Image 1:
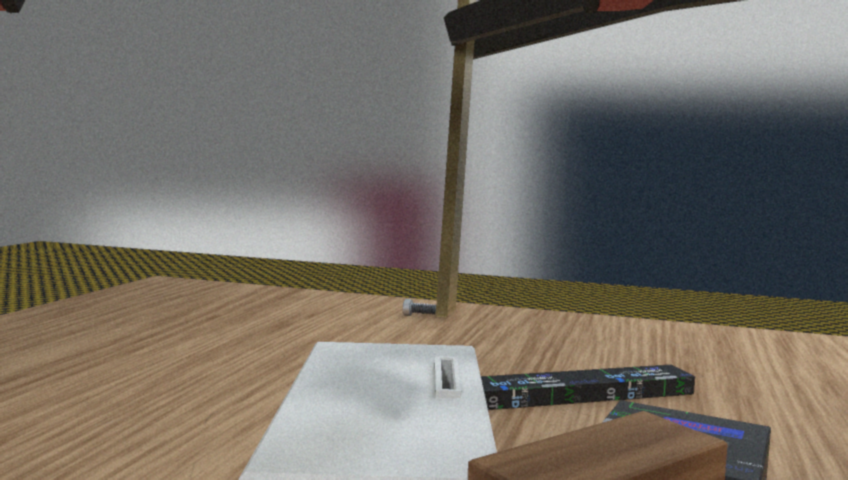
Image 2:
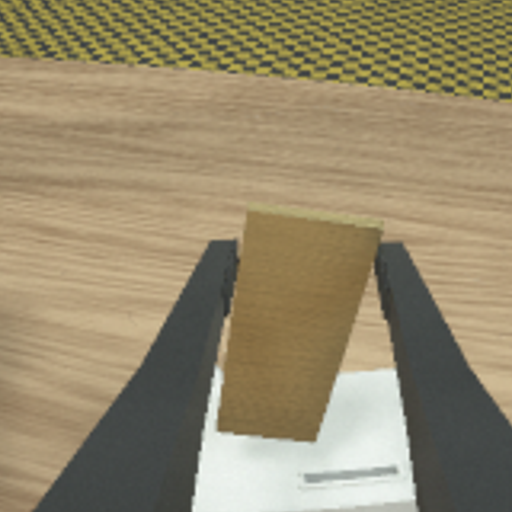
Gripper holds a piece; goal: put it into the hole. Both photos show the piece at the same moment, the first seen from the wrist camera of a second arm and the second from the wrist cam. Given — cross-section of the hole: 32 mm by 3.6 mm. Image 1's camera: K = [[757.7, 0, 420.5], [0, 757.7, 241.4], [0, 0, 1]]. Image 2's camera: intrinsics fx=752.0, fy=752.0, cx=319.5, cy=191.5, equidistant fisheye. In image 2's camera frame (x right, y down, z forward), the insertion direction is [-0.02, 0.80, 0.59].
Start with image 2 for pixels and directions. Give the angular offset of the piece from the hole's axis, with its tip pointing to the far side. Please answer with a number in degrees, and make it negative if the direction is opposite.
1.5

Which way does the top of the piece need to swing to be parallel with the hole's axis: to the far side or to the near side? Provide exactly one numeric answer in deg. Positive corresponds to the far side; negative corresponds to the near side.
1.5

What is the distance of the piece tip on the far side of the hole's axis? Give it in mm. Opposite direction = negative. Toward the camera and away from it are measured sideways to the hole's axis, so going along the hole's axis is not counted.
-1.8

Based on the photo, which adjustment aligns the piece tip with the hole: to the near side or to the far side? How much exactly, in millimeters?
Far side, 1.8 mm

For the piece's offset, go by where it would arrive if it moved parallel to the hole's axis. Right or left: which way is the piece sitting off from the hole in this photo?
left

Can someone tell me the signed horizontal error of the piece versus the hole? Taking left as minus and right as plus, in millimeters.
-28.2 mm

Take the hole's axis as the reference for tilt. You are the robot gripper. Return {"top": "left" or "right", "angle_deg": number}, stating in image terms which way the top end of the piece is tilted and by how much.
{"top": "right", "angle_deg": 9.2}

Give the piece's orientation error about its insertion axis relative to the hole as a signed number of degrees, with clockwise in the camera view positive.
6.2°
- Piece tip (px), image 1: (446, 313)
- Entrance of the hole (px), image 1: (447, 372)
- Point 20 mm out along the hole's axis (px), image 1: (449, 310)
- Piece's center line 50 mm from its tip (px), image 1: (458, 133)
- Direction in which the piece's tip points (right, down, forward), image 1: [-0.07, 1.00, -0.03]
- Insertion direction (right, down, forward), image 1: [-0.02, 0.99, 0.13]
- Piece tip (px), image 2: (265, 434)
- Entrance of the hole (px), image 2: (351, 473)
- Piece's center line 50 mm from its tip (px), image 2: (289, 331)
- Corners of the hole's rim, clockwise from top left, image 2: (304, 473), (397, 464), (399, 473), (305, 482)
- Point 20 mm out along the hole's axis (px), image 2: (354, 441)
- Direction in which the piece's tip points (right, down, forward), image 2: [-0.18, 0.78, 0.61]
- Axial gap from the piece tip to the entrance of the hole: 25.5 mm
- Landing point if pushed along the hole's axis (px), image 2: (268, 476)
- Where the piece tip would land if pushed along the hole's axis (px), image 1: (443, 402)
